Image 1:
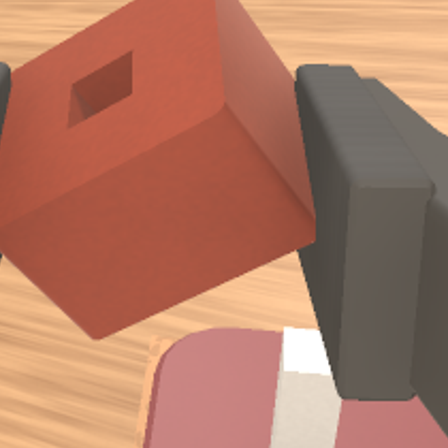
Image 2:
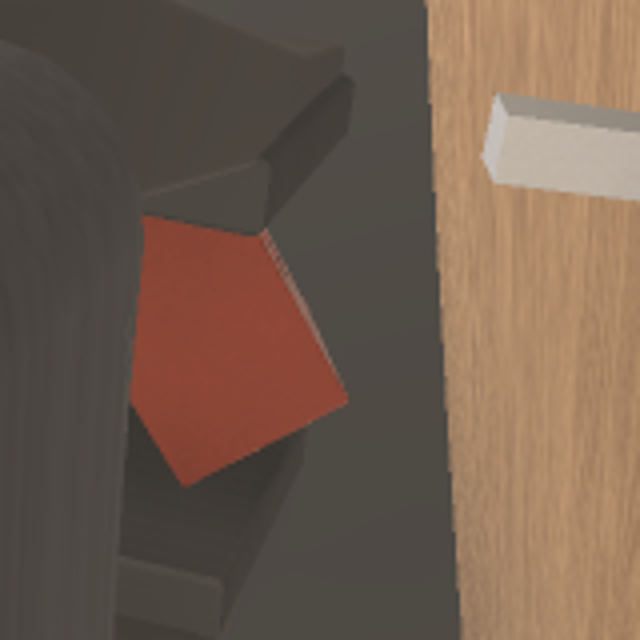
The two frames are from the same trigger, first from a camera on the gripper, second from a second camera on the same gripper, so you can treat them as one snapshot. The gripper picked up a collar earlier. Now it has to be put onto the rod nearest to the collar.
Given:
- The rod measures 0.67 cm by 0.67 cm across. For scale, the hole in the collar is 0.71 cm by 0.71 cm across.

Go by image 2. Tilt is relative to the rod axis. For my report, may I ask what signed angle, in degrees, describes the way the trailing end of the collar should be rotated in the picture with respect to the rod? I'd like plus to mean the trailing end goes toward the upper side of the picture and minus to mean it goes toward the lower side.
+34°
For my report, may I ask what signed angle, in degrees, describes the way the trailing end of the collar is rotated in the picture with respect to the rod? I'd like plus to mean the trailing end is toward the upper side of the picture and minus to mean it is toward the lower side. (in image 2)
-34°
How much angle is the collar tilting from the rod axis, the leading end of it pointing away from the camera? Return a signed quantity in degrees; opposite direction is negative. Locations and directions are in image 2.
-5
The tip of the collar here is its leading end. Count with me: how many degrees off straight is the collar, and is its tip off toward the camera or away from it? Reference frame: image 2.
5 degrees, toward the camera.
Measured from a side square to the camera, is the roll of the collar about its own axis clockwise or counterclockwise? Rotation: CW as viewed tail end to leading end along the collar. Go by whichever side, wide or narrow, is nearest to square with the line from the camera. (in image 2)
Clockwise
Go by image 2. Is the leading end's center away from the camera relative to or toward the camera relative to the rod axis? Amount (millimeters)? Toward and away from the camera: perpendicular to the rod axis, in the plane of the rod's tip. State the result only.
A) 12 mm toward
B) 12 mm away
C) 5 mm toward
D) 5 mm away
D
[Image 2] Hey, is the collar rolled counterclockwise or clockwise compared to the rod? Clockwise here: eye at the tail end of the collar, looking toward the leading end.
Counterclockwise
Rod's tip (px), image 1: (314, 351)
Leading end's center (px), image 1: (198, 203)
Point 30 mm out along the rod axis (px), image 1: (346, 121)
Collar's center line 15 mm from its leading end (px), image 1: (112, 103)
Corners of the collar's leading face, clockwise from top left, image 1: (100, 176), (294, 74), (326, 239), (91, 346)
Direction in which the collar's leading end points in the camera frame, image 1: [0.56, 0.65, 0.52]
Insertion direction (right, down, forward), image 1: [-0.01, 0.83, 0.56]
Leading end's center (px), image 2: (270, 244)
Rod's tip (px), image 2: (494, 136)
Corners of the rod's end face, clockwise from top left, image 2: (495, 91), (508, 115), (493, 182), (481, 156)
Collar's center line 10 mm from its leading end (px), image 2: (176, 292)
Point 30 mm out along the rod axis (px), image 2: (173, 91)
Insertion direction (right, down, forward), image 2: [0.94, 0.14, 0.31]
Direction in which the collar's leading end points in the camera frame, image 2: [0.86, -0.45, 0.23]
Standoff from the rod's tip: 19 mm
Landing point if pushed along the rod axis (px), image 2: (467, 268)
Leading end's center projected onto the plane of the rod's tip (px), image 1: (191, 340)
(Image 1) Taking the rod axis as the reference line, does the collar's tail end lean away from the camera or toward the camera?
Toward
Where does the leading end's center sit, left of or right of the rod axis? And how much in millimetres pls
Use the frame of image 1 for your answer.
Left, 13 mm
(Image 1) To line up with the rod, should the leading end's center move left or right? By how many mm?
Right, 13 mm
